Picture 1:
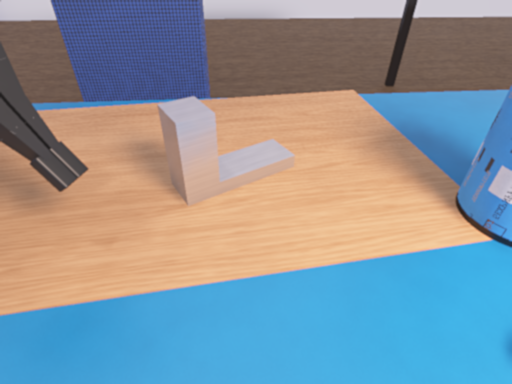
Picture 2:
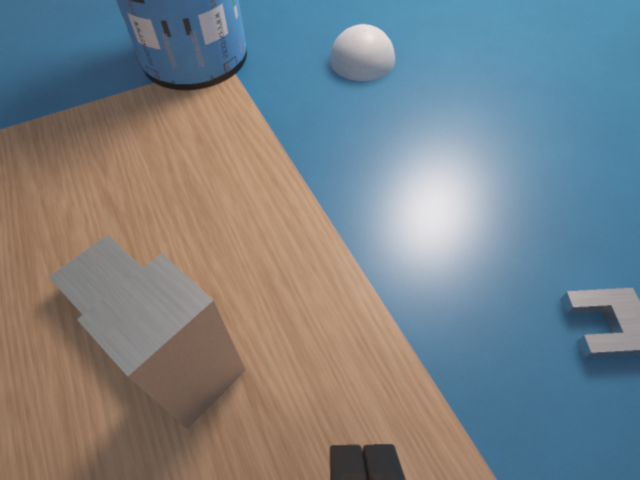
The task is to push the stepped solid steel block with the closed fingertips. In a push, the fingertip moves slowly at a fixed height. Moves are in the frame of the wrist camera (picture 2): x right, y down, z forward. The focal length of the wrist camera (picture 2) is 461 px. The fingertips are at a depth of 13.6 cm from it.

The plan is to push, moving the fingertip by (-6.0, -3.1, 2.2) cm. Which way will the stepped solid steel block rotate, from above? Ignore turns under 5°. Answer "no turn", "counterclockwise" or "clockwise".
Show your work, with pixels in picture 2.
The push goes from (362, 457) to (181, 337).
In picture 2, it goes mostly left.
The center of mass is at (157, 332). Projected to the push's height, it's at (138, 307).
The push's line passes through the center of mass.
Pushing left, through the center of mass, slides it with almost no turn.
Answer: no turn

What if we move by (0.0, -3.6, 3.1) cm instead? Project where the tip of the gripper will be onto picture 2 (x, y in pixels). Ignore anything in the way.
(354, 318)
